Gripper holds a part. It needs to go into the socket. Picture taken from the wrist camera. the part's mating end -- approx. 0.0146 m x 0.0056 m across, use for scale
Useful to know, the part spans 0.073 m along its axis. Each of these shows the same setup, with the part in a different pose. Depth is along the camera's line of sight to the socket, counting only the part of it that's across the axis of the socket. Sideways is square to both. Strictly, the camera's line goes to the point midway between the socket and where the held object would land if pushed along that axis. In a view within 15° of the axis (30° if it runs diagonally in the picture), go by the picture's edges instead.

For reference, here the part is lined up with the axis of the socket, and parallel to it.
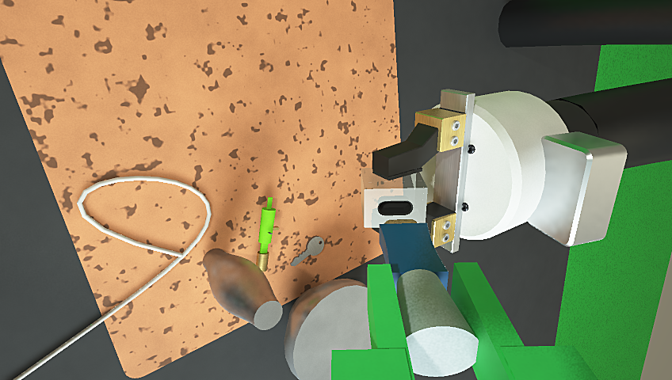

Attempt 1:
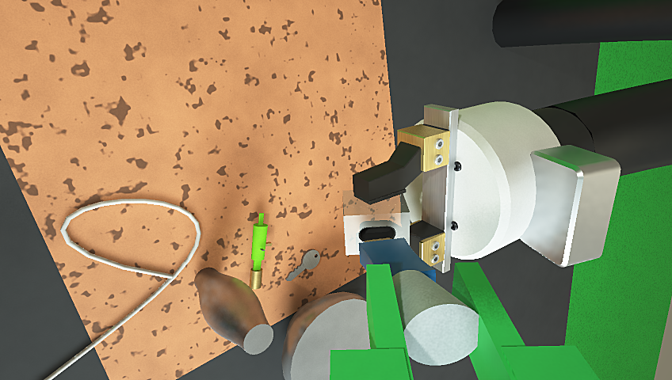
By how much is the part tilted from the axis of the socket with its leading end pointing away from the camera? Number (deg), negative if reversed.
+10
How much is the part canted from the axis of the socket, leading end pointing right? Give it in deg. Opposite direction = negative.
-10
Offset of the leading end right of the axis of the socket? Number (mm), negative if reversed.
-0.4
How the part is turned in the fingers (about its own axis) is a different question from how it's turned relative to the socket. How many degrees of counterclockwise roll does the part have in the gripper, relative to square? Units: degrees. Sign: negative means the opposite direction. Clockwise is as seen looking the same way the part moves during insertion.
+3
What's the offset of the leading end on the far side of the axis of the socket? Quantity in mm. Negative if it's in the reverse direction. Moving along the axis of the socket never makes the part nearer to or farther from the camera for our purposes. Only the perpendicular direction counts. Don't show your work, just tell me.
+2.2
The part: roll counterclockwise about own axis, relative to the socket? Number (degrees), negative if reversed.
0

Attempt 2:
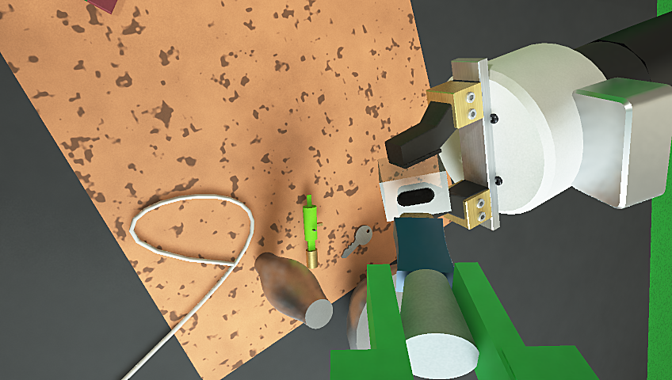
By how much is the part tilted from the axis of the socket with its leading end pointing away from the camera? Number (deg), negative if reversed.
-1
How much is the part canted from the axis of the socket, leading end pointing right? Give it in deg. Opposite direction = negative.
+2
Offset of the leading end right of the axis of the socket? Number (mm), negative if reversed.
-1.7
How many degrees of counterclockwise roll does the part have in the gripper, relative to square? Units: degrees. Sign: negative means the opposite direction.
0
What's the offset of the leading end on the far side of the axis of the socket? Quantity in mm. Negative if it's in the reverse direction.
+4.5
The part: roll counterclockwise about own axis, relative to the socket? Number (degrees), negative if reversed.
-12

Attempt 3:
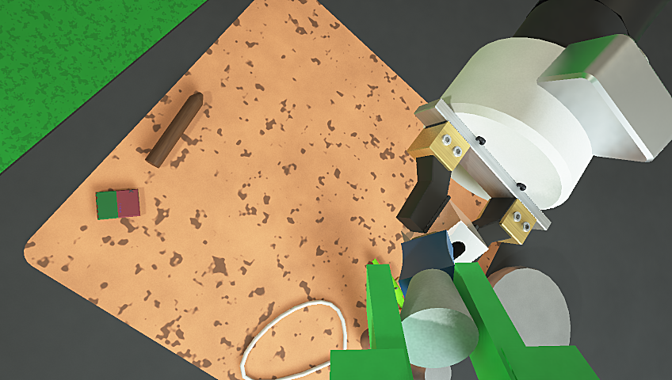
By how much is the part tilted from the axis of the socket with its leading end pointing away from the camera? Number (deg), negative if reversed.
+12
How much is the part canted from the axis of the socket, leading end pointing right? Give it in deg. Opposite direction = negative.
+5
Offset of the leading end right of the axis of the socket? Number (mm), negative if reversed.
-6.5
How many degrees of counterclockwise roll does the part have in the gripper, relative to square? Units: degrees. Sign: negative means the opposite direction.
+20
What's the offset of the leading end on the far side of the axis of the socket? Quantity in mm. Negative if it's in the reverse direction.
-12.8
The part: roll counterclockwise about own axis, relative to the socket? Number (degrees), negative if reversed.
-22

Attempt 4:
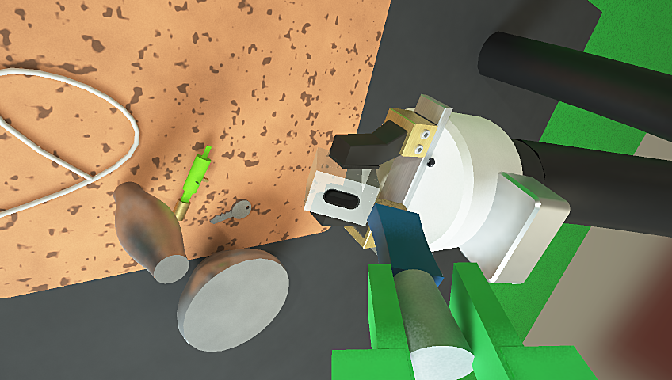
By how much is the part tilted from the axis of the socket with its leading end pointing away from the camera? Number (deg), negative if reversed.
-9
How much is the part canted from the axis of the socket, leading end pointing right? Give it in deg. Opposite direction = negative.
-2
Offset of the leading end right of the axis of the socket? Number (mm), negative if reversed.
+19.9
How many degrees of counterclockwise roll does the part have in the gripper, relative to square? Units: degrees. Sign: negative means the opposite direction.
-21
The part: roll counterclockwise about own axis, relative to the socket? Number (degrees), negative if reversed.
-1

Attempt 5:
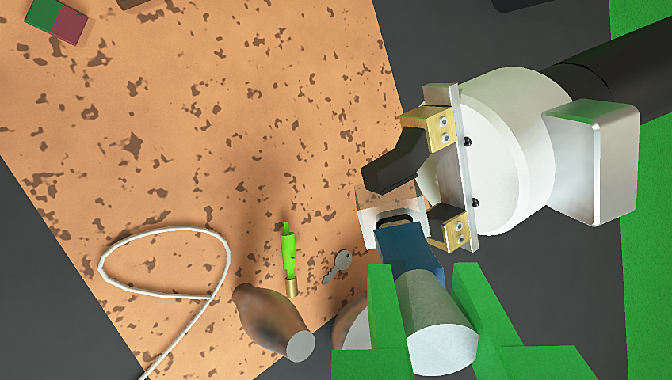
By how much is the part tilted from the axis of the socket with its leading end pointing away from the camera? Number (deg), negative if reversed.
+1
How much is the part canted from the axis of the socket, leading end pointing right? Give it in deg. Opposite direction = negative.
-2
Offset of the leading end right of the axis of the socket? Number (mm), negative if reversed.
0.0
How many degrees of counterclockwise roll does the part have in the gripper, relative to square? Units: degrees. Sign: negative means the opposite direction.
+9
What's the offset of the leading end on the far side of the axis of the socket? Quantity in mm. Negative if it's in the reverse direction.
+0.2
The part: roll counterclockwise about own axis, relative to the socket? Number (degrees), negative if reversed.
-3

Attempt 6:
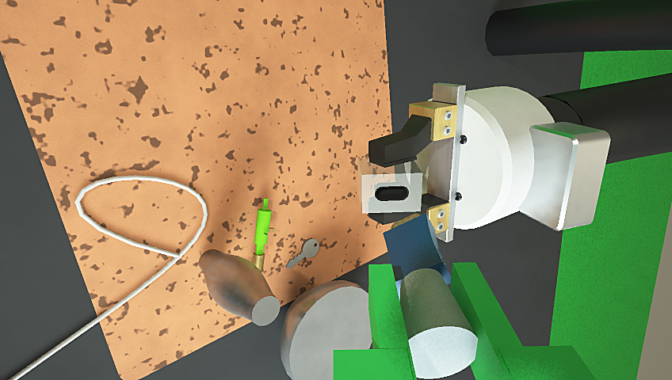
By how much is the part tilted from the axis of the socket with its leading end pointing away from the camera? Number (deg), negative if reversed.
-2
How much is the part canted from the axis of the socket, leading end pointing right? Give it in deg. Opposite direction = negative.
+5
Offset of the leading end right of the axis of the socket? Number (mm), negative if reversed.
+1.0
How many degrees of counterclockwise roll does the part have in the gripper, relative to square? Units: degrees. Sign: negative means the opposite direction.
+28
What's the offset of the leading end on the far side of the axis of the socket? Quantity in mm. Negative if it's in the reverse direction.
+4.7
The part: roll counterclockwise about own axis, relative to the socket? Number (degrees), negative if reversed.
+28

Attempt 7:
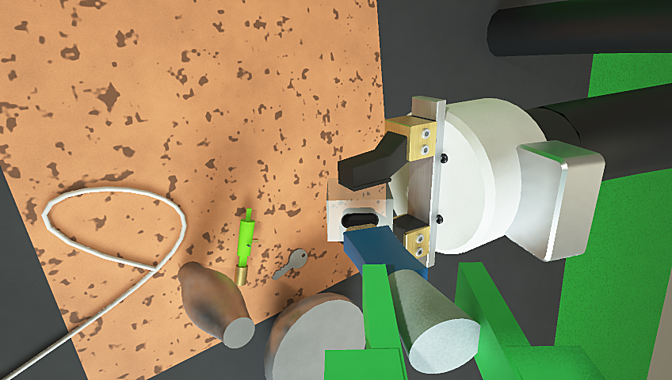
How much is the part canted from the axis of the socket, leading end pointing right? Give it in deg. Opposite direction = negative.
-16
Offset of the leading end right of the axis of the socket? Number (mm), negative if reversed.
-0.2
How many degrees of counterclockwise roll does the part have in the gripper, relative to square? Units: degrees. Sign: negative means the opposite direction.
0
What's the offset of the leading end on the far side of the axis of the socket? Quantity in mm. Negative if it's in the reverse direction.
+1.8
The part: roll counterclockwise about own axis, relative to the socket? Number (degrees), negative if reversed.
0
